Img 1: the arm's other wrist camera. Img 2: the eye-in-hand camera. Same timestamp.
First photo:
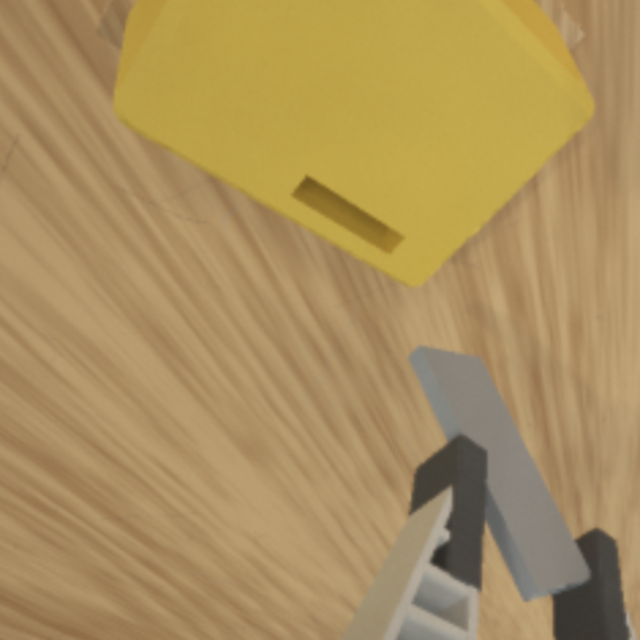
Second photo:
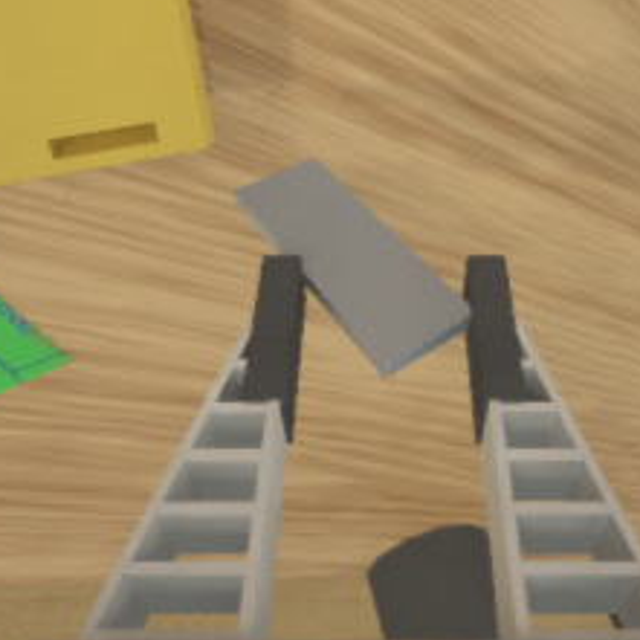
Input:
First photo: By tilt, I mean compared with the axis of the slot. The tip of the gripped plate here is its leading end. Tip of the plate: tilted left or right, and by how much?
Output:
Left by 13°
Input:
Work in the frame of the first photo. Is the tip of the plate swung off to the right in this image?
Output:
No.
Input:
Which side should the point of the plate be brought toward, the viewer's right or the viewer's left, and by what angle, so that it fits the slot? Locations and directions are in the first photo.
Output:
The viewer's right, 13°
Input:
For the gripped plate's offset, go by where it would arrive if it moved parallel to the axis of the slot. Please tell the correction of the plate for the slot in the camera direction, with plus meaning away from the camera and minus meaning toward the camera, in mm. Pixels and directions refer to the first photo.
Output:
-33 mm
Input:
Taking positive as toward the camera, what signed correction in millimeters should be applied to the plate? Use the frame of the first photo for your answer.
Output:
+33 mm
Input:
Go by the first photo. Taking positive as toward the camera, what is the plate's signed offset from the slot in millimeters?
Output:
-33 mm
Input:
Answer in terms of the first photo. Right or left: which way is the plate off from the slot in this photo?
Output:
It's off to the right.
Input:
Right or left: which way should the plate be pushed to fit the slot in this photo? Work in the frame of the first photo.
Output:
It should be pushed to the left.
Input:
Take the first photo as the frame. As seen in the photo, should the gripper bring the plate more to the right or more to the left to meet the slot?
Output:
It should bring it more to the left.
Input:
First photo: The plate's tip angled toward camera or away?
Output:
toward
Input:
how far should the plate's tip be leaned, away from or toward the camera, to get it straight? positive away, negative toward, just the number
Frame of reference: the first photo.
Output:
+13°
